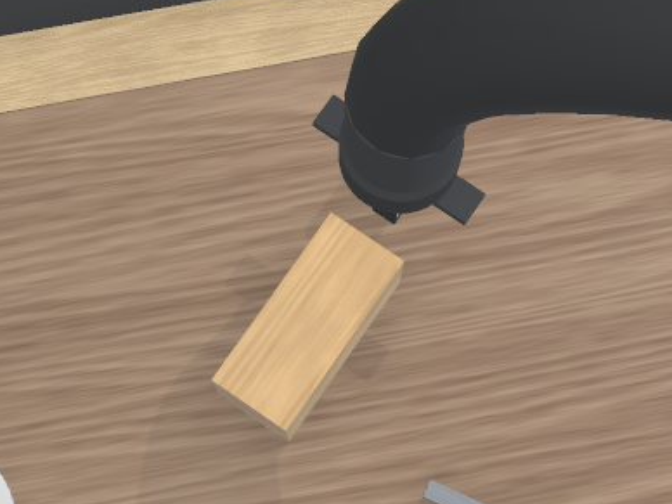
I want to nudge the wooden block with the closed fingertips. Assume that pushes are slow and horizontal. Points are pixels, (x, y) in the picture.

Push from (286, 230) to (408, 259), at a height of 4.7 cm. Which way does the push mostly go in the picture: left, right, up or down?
right

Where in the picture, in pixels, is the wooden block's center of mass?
(309, 329)

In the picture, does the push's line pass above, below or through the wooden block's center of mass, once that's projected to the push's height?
Above it

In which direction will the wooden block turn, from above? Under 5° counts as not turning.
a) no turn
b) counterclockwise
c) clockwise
c
